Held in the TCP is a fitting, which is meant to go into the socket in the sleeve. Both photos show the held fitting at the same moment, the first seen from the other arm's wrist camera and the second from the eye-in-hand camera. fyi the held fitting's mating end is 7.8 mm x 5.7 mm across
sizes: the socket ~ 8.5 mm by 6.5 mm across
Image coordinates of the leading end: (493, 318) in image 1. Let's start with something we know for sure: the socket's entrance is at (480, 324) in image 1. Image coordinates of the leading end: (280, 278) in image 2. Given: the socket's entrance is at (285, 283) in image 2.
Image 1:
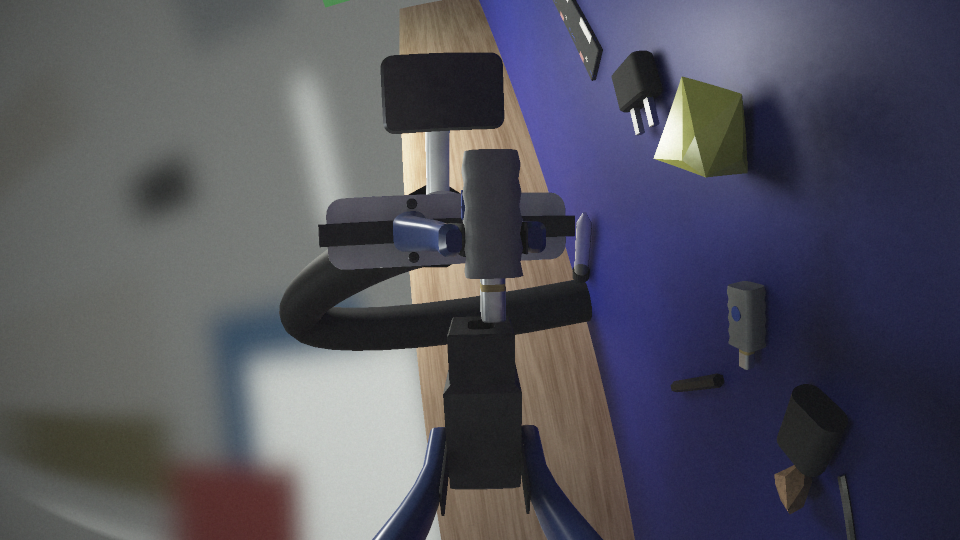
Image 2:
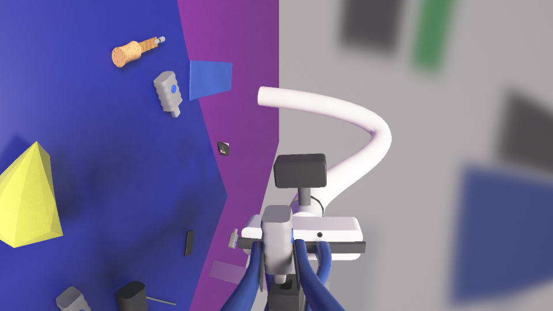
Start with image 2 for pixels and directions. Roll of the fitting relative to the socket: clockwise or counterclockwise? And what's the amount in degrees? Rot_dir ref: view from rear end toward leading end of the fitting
counterclockwise, 4 degrees
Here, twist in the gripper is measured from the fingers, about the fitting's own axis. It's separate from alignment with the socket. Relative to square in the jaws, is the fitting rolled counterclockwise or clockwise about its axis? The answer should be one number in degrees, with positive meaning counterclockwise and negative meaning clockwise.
-7
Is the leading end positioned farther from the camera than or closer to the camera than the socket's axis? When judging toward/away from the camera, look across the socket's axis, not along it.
farther
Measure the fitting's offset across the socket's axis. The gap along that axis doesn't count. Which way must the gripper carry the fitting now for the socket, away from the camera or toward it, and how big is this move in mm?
Toward the camera, 2.2 mm.
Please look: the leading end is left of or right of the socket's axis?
left
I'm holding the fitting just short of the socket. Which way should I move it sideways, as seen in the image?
Right.
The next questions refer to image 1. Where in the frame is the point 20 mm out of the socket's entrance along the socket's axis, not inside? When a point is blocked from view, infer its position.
(478, 243)
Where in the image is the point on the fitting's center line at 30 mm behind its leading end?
(490, 192)
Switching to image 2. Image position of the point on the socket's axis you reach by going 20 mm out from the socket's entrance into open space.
(284, 253)
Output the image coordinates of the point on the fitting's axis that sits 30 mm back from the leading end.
(277, 230)
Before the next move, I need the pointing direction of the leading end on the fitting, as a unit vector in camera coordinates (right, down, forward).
[0.04, 0.98, 0.22]
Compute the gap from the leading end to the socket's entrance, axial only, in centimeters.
0.18 cm
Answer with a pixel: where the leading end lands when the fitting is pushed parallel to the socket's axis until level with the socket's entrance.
(280, 281)
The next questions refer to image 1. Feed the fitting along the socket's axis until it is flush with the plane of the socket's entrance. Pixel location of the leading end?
(493, 325)
